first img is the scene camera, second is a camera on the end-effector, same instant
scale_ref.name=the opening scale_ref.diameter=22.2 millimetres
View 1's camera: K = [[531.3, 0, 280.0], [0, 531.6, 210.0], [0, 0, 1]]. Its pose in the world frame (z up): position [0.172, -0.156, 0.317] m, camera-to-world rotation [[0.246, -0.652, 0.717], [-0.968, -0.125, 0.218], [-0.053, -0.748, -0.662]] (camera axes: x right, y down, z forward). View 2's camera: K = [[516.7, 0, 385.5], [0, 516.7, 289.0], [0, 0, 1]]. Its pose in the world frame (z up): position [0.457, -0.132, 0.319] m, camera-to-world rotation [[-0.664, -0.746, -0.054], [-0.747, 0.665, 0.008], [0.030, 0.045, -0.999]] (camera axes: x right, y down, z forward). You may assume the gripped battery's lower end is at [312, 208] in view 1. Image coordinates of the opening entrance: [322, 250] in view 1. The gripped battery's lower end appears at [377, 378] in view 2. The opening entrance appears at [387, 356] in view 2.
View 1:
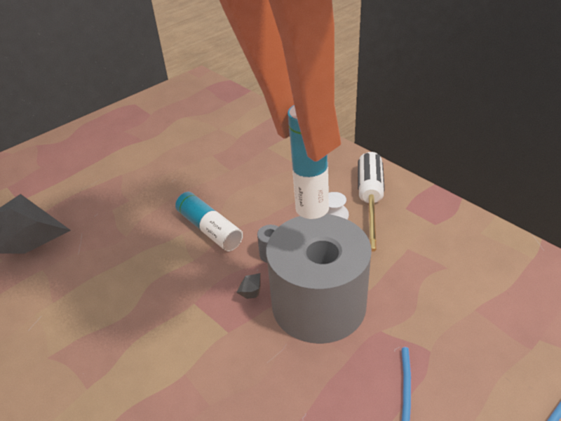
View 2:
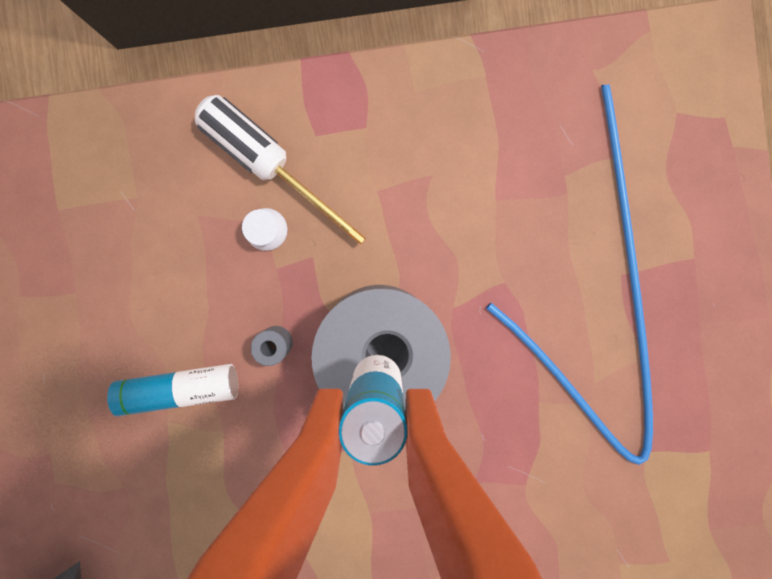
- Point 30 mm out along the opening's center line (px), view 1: [322, 217]
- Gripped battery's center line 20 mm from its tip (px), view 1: [310, 183]
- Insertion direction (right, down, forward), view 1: [0.05, 0.75, 0.66]
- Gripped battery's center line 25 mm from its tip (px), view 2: [375, 393]
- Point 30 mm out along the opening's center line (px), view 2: [389, 367]
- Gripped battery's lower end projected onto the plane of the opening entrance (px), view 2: [376, 363]
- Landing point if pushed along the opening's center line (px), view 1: [313, 247]

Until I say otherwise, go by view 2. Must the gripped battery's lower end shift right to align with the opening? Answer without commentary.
Yes

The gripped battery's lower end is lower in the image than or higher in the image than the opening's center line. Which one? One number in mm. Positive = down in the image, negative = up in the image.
3.7

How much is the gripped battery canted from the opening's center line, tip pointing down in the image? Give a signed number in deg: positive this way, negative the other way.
-1

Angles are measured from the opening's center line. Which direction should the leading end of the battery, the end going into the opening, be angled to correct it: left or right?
left

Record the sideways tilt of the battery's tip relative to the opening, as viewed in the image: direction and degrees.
Right, 2°
